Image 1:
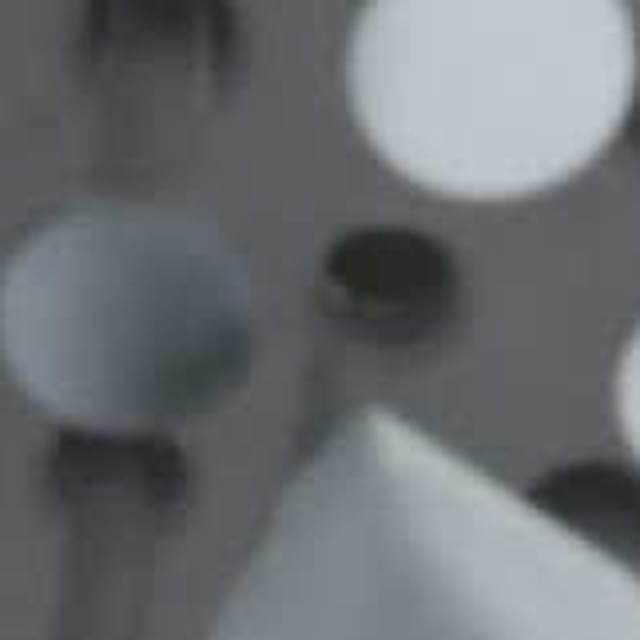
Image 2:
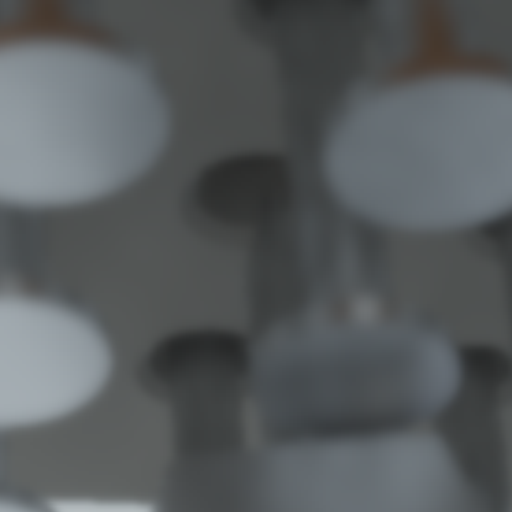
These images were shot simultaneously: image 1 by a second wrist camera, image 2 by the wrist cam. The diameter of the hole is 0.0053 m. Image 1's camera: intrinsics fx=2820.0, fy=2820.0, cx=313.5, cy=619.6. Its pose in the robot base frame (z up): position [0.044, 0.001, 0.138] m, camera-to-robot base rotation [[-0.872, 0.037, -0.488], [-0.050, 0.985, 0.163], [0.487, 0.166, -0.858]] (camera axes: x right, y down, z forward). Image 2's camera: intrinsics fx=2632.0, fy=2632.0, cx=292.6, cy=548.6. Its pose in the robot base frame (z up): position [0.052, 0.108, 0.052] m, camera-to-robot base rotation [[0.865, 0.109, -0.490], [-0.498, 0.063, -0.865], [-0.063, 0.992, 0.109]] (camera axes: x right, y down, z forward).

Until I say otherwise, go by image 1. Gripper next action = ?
Tilt the held pin's rear end 5° right and 4° to the near side, pivoting on its tip. Move the held pin 1.1 mm right. Then slide it straight in.
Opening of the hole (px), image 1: (386, 297)
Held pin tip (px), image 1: (355, 301)
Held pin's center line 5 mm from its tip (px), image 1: (345, 382)
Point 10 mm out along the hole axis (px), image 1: (392, 449)
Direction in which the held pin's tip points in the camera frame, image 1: [0.08, -0.65, 0.75]
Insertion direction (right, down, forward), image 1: [0.00, -0.60, 0.80]
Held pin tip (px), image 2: (273, 192)
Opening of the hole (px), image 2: (253, 201)
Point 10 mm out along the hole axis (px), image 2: (270, 386)
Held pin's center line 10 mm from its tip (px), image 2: (293, 362)
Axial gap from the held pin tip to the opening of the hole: 0.2 mm
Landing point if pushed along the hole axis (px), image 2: (272, 189)
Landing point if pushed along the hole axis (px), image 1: (355, 298)
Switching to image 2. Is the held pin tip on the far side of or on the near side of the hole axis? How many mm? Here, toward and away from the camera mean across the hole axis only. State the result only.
0.7 mm to the near side
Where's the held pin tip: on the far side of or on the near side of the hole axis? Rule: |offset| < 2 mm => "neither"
neither
